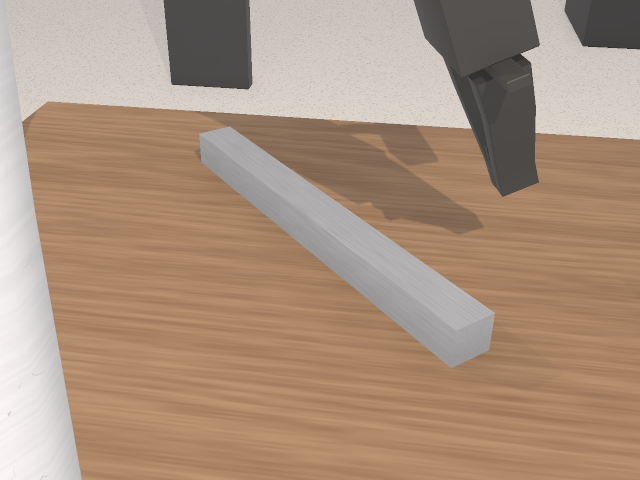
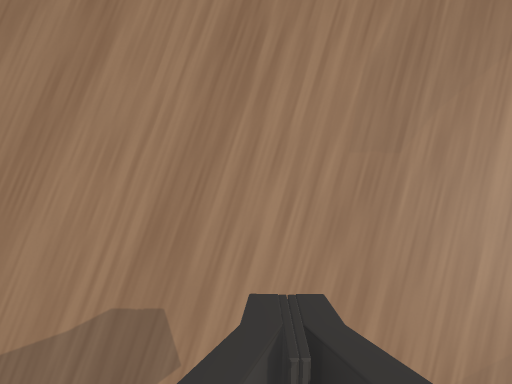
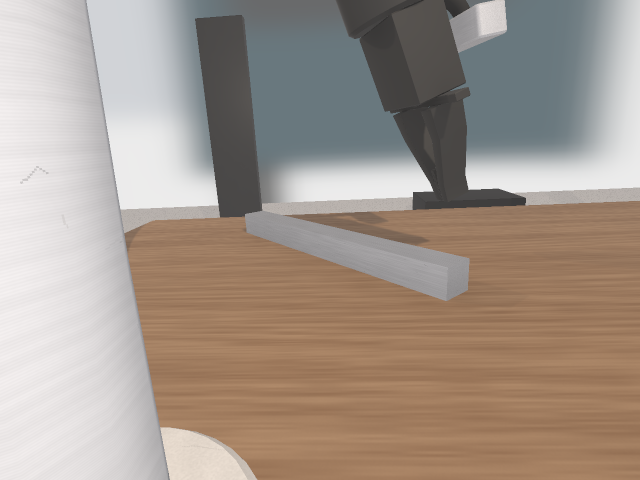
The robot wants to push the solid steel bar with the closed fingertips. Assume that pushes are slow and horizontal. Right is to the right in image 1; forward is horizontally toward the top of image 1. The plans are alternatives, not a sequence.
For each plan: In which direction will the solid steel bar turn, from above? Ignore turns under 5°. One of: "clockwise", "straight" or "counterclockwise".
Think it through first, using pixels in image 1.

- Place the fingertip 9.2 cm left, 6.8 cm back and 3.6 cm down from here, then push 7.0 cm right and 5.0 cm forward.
Center of mass: (317, 221)
Path: (356, 302) to (475, 251)
Looking along the push, its line passes 8.7 cm right of the center of mass.
Pushing on the right turns it counterclockwise.
Answer: counterclockwise

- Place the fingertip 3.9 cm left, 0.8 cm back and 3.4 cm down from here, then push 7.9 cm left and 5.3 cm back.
Center of mass: (317, 221)
Path: (441, 240) to (304, 290)
Looking along the push, its line passes 6.7 cm left of the center of mass.
Pushing on the left turns it clockwise.
Answer: clockwise
